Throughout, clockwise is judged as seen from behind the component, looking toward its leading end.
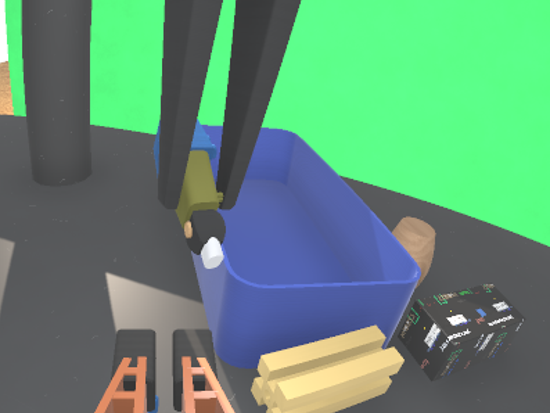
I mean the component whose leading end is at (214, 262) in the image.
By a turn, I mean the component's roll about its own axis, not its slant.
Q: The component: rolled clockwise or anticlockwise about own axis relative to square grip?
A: Clockwise
